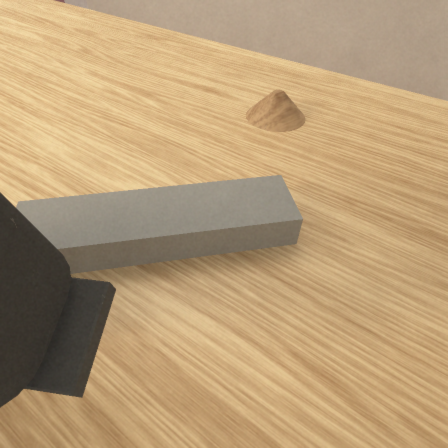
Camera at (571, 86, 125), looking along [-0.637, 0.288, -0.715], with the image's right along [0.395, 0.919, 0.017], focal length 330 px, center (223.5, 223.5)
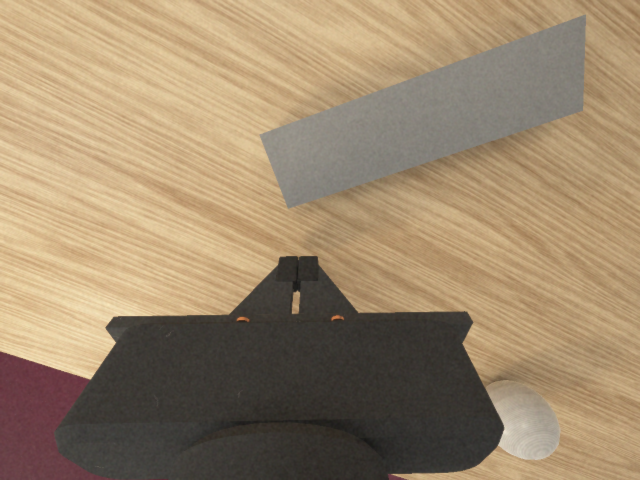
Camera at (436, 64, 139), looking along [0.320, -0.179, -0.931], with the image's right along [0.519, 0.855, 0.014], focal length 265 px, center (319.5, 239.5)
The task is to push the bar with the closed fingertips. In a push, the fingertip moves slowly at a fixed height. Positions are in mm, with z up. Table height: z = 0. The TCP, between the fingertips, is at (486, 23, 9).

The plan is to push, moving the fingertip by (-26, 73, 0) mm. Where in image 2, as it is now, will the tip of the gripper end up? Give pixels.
(399, 143)

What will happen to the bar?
It slides, and turns clockwise by about 15° (seen from above).

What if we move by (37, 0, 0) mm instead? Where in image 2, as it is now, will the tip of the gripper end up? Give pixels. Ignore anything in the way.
(333, 310)
